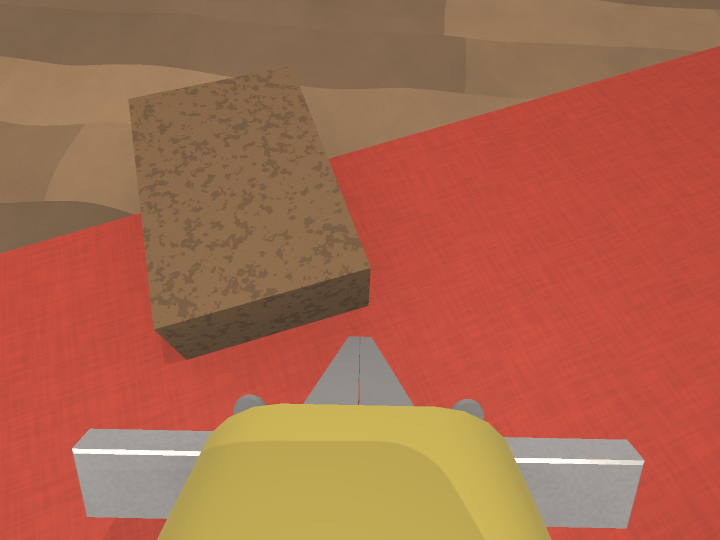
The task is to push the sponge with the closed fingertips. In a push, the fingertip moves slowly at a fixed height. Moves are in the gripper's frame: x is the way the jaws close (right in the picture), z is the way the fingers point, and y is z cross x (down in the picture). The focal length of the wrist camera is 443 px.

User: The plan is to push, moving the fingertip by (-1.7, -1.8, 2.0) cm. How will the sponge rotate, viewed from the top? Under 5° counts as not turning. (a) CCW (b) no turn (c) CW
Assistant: b
